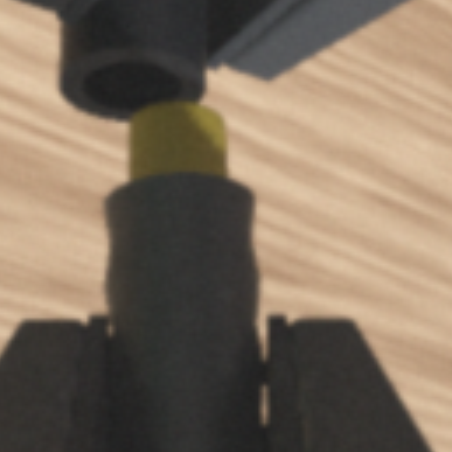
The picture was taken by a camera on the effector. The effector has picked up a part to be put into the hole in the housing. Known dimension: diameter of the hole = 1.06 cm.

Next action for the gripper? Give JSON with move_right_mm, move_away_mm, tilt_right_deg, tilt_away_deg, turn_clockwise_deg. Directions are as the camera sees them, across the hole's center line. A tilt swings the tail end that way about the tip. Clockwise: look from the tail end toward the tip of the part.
{"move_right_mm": -4.7, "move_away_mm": 1.3, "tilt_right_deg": -2, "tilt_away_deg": -3, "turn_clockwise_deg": 0}

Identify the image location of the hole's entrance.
[132, 87]

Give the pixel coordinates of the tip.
[176, 123]

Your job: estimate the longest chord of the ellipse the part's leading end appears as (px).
94 px

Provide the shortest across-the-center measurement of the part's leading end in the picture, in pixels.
41 px

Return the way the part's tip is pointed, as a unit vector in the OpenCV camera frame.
[-0.03, -0.88, 0.48]

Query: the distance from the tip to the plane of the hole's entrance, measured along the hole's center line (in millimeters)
5.0 mm

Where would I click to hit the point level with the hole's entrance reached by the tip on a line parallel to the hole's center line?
[176, 81]

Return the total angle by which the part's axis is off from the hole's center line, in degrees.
3 degrees
